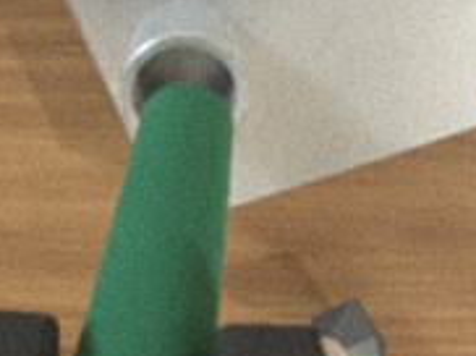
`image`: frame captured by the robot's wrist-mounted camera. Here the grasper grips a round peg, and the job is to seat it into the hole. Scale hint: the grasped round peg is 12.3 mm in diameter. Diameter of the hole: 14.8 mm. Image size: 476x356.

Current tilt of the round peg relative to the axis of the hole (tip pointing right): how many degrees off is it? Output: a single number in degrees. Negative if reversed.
4

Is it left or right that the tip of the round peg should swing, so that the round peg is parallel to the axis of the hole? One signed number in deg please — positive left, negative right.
4

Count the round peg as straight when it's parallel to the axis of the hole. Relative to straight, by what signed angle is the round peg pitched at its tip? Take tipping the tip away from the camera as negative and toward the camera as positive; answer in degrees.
+10°

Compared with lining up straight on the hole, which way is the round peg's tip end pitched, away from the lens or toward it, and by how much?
Toward the lens, 10°
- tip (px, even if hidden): [187, 121]
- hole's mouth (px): [184, 96]
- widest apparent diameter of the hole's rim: 106 px
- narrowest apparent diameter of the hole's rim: 98 px
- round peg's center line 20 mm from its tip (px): [170, 220]
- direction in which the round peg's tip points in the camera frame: [0.21, -0.61, 0.76]
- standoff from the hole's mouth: 7.1 mm
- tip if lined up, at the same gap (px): [183, 115]
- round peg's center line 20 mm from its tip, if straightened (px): [184, 195]
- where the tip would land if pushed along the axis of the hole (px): [188, 101]
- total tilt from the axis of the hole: 11°
